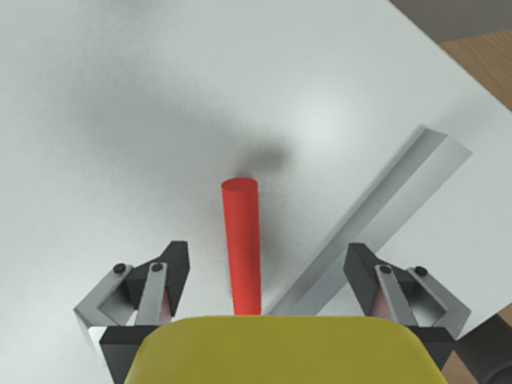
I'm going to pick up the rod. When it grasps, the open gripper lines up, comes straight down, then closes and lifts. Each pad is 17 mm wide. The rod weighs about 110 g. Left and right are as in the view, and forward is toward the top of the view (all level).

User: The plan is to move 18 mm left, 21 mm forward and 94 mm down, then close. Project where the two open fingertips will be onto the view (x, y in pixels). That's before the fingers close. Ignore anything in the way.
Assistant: (191, 160) and (288, 162)

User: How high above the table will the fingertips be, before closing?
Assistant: 17 mm

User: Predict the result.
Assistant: The fingers miss it, and close on air.

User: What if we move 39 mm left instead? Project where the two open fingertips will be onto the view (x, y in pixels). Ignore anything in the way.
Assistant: (112, 255) and (270, 257)

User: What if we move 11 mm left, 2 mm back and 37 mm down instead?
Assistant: (185, 220) and (308, 222)

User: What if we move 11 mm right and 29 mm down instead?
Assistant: (218, 224) and (346, 225)

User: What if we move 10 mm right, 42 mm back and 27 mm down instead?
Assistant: (220, 278) and (336, 279)

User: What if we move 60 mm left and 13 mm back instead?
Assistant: (76, 275) and (229, 276)

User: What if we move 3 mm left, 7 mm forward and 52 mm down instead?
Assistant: (201, 197) and (316, 199)

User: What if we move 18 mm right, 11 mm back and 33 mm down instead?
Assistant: (230, 234) and (352, 236)

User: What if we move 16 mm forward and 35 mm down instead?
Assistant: (199, 195) and (329, 198)
